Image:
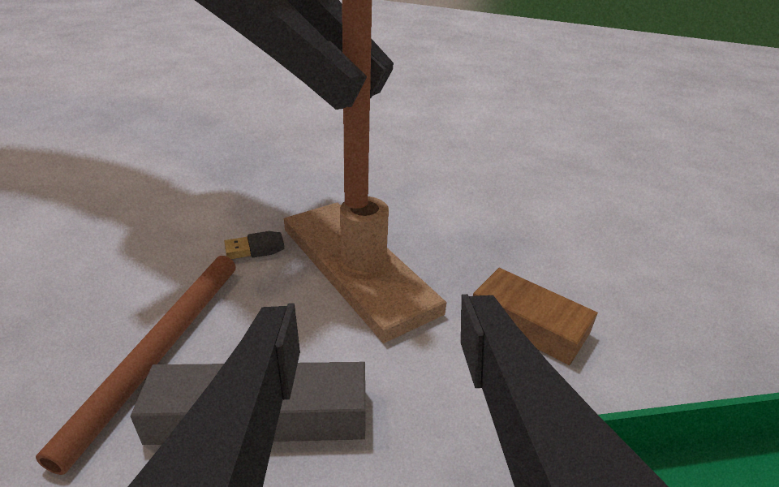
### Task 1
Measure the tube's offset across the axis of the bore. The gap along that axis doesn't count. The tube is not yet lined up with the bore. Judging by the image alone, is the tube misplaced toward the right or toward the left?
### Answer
Toward the left
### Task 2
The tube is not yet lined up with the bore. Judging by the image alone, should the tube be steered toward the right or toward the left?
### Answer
Toward the right
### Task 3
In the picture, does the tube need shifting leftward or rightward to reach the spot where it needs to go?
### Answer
It needs shifting rightward.
